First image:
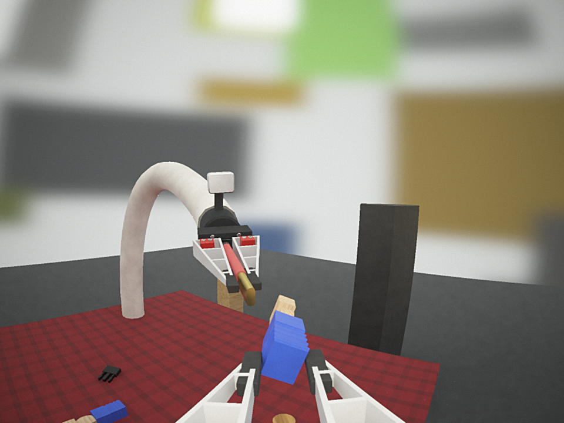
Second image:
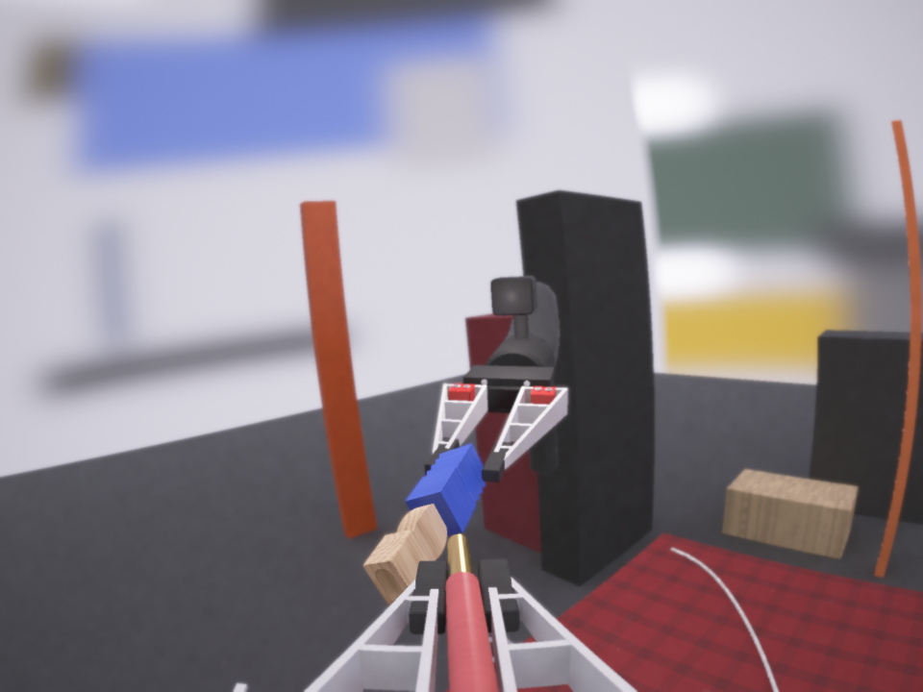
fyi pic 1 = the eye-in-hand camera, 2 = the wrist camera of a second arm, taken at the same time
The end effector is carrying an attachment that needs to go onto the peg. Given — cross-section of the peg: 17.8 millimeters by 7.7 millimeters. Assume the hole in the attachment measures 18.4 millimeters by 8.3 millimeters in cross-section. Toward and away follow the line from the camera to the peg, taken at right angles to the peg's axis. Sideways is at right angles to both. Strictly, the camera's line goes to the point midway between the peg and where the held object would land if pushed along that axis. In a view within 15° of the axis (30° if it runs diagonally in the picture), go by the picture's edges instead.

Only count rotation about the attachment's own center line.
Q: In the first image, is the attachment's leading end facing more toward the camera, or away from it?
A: Away
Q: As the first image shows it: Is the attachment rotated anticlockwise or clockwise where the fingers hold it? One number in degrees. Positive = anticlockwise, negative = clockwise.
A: -23
